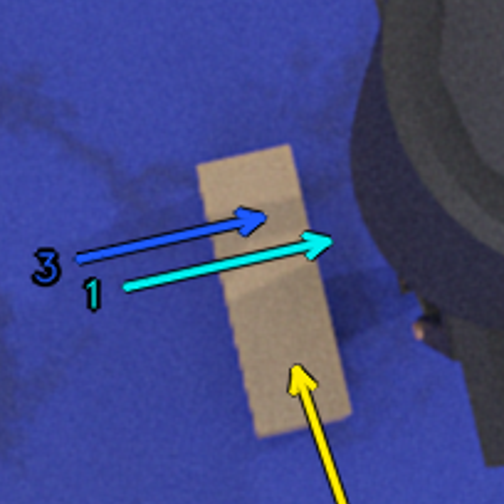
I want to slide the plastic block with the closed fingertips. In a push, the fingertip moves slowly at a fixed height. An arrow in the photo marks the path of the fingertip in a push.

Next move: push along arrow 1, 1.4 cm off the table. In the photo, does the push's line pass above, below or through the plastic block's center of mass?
Above it

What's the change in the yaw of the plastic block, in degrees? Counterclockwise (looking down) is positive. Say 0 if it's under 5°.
-55
